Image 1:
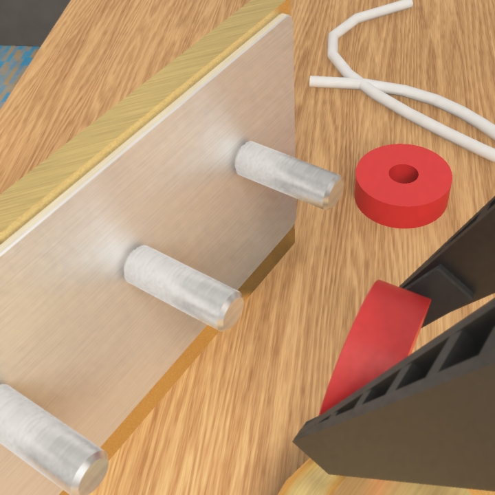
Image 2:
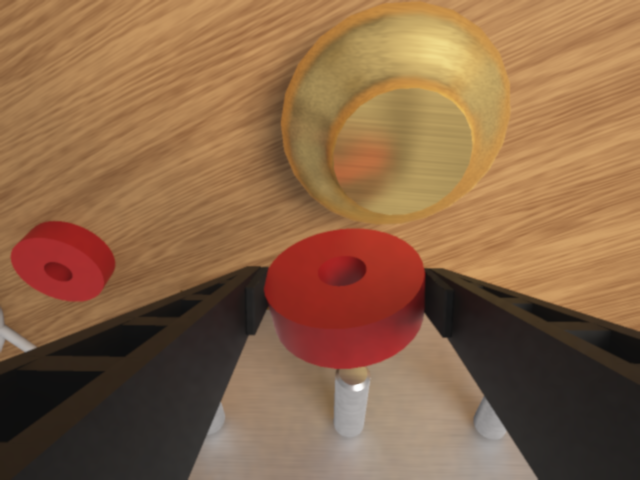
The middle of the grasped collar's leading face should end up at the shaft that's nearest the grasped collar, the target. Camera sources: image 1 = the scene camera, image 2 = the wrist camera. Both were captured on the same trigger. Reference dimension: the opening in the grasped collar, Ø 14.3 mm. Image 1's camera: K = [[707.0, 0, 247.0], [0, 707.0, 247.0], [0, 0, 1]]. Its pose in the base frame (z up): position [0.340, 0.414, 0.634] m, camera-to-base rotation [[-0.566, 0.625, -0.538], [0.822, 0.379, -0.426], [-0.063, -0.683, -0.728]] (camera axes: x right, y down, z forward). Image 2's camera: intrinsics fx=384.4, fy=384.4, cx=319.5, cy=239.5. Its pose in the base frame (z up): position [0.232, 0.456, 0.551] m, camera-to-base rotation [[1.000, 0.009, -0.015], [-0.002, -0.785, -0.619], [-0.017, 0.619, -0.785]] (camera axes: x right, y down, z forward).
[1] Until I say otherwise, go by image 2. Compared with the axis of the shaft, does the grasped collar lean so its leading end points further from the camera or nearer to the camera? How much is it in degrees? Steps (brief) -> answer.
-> If it were straight, the grasped collar would be seen about 42° from end-on
It's seen about 47° from end-on
Its rear end leans 47 - 42 = 5° further from the camera, so its leading end points nearer to the camera
So: 5 degrees nearer

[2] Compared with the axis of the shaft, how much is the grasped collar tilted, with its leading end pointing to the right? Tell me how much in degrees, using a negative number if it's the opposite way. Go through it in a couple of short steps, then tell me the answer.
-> Leading end at (347, 308)
10 mm back along its center line: (343, 283)
If it were straight, that would be at (348, 285)
The difference has a component of 5.1 px to the left
At about 3.37 px/mm, that's 5.1 / 3.37 = 1.5 mm
Its rear end leans asin(1.5 / 10) = 9° that way, so its leading end points to the right
So: 9

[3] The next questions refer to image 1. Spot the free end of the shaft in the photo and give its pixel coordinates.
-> (233, 313)

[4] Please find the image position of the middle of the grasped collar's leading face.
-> (347, 357)

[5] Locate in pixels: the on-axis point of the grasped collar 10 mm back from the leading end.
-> (382, 372)

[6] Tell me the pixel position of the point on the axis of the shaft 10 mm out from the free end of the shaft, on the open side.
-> (261, 327)

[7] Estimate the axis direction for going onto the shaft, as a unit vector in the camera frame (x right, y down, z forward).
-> [-0.82, -0.38, 0.43]

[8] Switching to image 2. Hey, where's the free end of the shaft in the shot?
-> (353, 372)

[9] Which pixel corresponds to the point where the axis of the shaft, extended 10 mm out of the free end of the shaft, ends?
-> (354, 356)

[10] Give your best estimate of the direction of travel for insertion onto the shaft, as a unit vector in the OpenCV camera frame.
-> [0.00, 0.79, 0.62]

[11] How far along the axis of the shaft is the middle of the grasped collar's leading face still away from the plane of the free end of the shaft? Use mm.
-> 36.1 mm

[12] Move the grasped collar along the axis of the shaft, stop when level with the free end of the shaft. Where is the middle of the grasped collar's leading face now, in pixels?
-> (343, 374)

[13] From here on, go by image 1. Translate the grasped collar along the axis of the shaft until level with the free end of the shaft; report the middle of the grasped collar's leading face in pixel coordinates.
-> (240, 303)
